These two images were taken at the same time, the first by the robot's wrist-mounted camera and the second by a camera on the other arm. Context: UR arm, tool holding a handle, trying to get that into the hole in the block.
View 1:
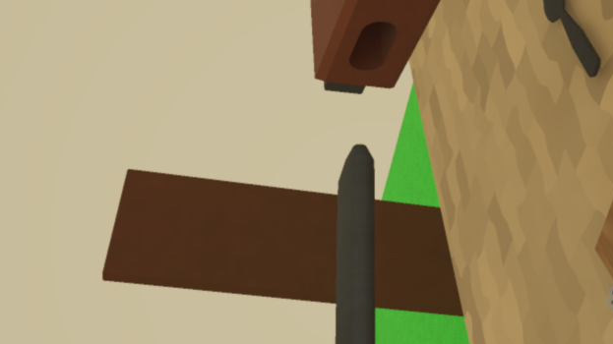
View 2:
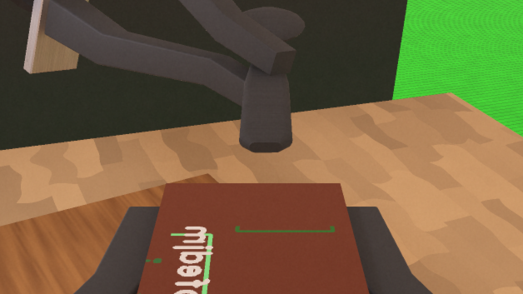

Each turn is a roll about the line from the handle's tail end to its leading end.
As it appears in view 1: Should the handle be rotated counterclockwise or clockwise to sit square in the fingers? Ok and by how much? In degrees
16° counterclockwise
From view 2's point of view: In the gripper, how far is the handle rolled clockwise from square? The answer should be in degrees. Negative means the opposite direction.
-16
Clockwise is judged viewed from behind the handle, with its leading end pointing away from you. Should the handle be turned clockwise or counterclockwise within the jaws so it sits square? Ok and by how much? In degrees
16° counterclockwise
